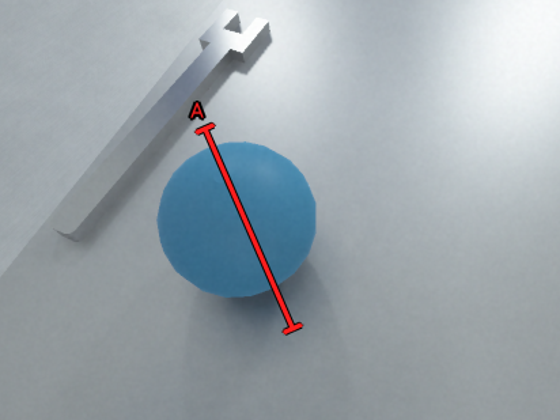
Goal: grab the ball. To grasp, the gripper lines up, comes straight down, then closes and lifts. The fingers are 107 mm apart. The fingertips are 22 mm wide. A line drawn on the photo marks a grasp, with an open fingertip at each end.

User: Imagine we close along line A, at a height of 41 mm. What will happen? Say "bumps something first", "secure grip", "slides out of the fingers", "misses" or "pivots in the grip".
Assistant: secure grip
